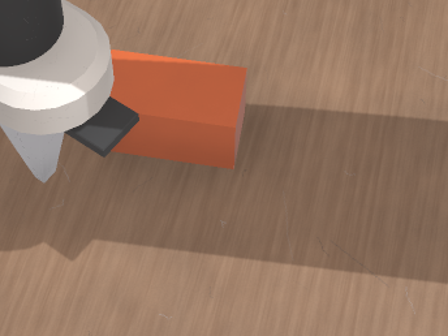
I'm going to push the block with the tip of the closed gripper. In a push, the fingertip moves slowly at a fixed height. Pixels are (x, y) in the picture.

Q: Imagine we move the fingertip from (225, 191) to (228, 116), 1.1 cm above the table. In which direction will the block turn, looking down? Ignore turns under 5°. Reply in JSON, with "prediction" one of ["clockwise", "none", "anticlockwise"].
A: {"prediction": "anticlockwise"}
